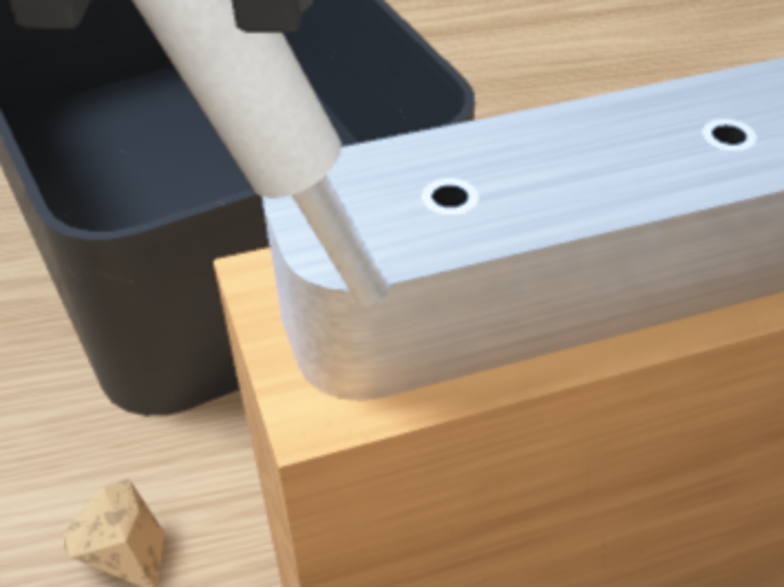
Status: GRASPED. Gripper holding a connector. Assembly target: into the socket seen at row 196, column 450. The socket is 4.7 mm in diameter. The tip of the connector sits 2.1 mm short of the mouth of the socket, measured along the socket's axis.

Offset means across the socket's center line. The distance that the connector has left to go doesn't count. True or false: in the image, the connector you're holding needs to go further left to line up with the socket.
False
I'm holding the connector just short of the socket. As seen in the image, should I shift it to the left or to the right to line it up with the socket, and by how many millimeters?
To the right, 8.6 mm
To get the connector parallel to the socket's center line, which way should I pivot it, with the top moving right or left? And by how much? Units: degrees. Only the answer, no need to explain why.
right, 22°
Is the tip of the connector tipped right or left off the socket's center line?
right
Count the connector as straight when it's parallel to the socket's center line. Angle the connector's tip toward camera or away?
away
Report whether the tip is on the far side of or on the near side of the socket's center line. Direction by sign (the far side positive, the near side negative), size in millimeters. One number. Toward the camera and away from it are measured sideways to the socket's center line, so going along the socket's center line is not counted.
-19.2
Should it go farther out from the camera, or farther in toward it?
Farther out from the camera, 19.2 mm.
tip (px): (374, 296)
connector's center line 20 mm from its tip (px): (287, 148)
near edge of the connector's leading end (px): (374, 305)
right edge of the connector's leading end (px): (386, 292)
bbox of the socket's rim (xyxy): [430, 184, 469, 209]
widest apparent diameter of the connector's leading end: 26 px
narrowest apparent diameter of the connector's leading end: 16 px
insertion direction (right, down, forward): [-0.01, 0.66, 0.76]
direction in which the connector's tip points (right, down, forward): [0.37, 0.63, 0.68]
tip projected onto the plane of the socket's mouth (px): (375, 310)
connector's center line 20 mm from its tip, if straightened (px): (366, 138)
